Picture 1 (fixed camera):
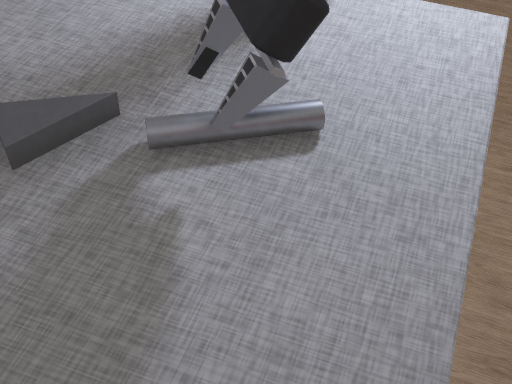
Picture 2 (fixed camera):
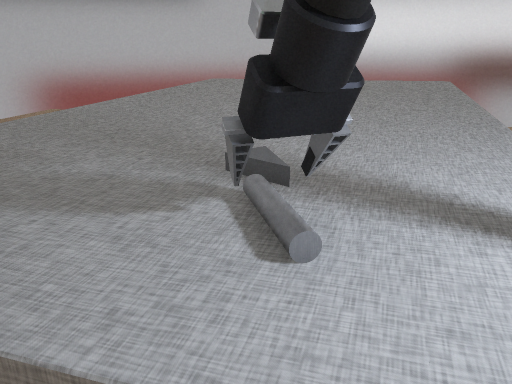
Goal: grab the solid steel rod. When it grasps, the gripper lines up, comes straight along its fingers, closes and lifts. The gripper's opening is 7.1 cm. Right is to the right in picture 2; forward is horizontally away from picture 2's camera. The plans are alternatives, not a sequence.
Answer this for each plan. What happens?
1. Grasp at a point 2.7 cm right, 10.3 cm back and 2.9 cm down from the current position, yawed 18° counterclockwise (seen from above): It slips out as the fingers close.
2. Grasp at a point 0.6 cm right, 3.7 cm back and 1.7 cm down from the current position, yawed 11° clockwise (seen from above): It slips out of the fingers as they lift.
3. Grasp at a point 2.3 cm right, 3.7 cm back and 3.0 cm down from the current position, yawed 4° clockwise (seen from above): It's held firmly, and lifts cleanly.
